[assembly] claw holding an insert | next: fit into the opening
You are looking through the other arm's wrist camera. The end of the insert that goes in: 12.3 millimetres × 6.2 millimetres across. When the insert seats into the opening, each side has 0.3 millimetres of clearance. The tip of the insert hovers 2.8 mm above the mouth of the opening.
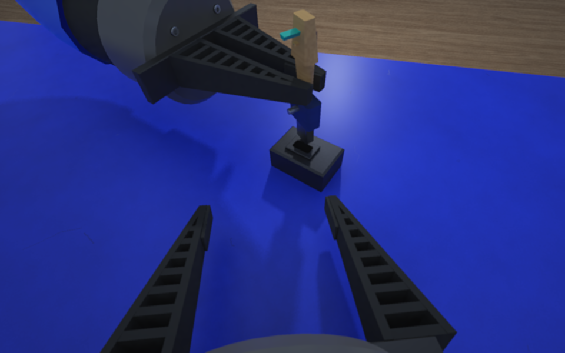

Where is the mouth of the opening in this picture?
x=302, y=146
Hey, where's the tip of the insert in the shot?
x=305, y=137
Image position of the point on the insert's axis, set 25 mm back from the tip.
x=304, y=106
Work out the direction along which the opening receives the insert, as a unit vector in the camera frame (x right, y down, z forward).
[0.05, 0.60, 0.80]
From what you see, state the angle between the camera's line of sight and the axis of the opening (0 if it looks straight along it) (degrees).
43
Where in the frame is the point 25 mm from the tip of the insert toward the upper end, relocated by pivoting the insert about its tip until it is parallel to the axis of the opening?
x=305, y=106
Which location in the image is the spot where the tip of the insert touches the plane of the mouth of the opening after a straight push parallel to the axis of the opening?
x=305, y=140
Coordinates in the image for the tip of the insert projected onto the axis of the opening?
x=302, y=143
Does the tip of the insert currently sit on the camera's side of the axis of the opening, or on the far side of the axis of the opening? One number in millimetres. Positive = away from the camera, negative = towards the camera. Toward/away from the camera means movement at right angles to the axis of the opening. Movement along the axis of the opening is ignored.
5.7
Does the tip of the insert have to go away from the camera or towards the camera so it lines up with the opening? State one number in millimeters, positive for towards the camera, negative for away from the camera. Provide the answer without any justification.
5.7
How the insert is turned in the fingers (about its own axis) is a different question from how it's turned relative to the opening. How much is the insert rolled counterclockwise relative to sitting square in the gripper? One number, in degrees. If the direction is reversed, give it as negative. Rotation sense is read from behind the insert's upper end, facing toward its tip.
-27
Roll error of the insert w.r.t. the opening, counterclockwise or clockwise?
clockwise
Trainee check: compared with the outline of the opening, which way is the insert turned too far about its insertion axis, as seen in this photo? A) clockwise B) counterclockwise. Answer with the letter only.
A
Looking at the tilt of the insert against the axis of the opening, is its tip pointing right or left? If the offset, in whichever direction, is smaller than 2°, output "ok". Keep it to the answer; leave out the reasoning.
ok
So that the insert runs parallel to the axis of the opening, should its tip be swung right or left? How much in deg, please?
1° left
